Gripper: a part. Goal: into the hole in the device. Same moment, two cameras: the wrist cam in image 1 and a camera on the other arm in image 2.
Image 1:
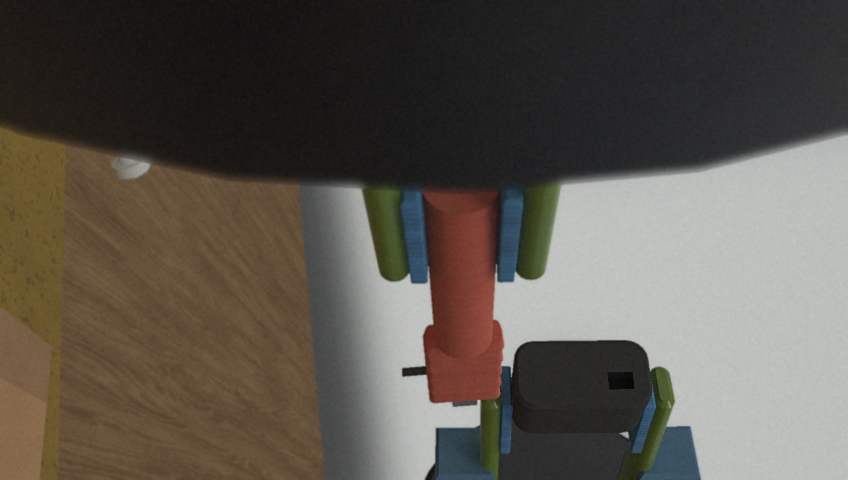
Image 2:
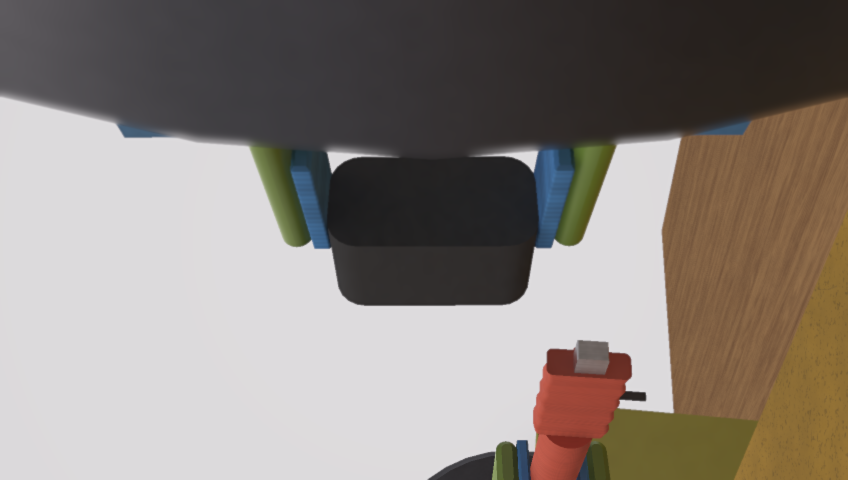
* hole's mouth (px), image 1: (620, 380)
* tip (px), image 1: (464, 398)
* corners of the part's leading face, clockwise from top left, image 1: (451, 390), (475, 388), (477, 405), (452, 407)
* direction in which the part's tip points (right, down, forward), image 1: [0.05, 0.51, 0.86]
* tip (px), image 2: (593, 350)
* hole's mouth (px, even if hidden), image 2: (381, 274)
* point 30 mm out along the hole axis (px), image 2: (390, 365)
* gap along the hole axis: 10.1 mm
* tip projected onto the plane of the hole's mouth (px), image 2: (604, 317)
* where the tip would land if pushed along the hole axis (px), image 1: (464, 415)
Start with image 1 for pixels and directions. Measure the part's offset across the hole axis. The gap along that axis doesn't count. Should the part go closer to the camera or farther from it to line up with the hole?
Farther
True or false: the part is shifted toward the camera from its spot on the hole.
True
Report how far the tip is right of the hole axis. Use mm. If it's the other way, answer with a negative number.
-29.2
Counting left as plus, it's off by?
29.2 mm
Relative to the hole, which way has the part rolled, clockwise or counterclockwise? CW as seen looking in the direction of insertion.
counterclockwise
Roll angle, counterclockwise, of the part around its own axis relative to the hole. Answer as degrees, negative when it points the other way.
4
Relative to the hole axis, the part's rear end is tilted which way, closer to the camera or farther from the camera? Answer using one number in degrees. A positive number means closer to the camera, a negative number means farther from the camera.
0
